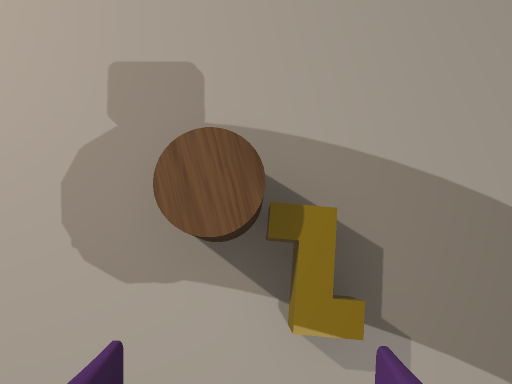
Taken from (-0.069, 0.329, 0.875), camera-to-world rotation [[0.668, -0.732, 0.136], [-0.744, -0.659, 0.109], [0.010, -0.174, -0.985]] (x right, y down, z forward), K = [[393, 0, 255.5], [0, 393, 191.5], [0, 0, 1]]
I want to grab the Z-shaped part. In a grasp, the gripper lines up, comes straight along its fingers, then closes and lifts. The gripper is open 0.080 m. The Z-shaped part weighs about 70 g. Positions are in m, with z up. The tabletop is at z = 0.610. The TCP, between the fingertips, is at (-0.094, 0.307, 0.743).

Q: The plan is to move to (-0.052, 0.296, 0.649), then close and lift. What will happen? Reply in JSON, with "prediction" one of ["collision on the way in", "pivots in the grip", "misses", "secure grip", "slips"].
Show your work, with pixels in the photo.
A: Open fingertips: (244, 277) and (385, 280)
Their height above the table: 0.039 m
Way in: clear.
Between the pads: nothing. They close 0.004 m short of it.
Answer: {"prediction": "misses"}

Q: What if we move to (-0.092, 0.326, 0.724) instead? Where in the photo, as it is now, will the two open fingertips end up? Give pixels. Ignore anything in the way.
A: (107, 310) and (323, 314)

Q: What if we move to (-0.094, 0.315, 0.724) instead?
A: (124, 336) and (342, 341)

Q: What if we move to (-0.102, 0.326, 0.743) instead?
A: (64, 344) and (315, 350)

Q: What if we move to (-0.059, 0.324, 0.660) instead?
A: (196, 252) and (343, 255)
